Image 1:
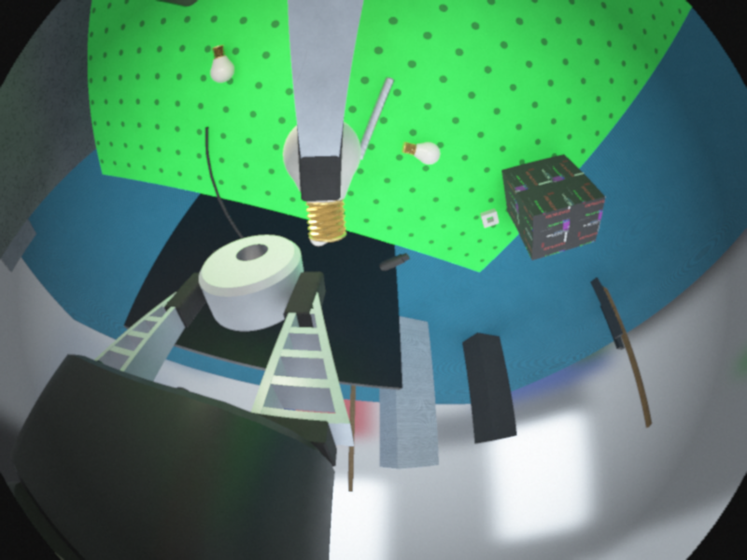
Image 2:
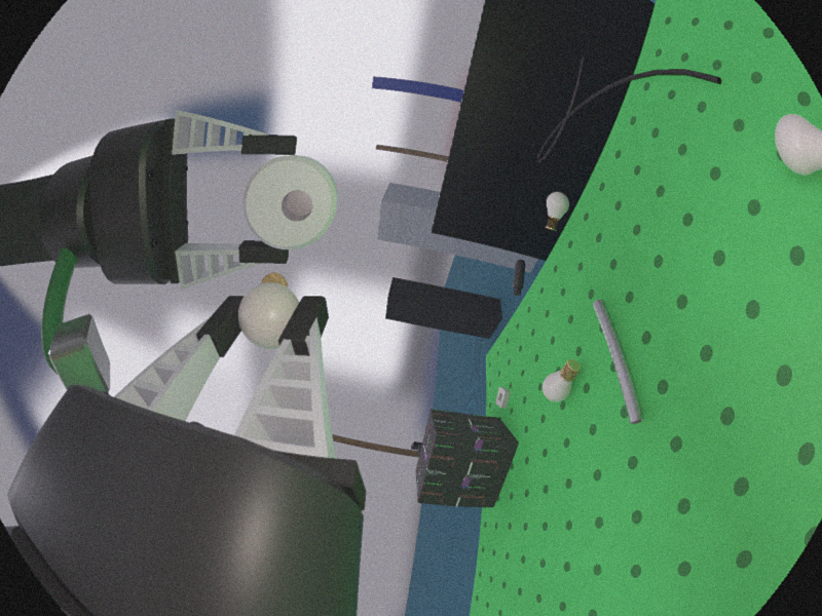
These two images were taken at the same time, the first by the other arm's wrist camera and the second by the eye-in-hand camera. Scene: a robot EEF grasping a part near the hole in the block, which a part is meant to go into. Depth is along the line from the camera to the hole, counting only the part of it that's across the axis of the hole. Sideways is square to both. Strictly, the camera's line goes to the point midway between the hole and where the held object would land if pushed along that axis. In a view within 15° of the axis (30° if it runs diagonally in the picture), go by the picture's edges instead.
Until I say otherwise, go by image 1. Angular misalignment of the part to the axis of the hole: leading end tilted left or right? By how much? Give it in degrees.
left, 1°

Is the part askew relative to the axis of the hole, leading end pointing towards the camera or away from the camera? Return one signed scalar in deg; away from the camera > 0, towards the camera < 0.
-8

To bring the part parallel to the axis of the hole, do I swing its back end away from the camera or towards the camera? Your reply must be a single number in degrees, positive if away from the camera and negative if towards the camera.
-8

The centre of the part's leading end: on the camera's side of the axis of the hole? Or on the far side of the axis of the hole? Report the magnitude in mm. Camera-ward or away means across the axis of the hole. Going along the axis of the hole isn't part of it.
camera's side, 21.5 mm

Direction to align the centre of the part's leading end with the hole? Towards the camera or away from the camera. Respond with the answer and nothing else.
away

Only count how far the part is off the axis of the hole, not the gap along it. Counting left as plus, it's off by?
-31.5 mm

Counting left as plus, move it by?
31.5 mm
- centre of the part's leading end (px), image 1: [327, 236]
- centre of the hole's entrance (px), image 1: [251, 252]
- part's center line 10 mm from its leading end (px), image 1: [325, 209]
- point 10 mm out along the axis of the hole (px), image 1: [247, 231]
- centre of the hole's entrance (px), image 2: [296, 205]
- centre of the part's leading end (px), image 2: [274, 285]
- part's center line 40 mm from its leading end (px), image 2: [268, 329]
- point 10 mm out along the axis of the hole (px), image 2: [293, 209]
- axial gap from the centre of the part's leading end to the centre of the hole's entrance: 10.9 mm
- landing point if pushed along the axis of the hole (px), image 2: [278, 276]
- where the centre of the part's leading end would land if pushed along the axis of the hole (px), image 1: [330, 261]

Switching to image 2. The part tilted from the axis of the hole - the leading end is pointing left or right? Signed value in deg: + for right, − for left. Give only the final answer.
-6
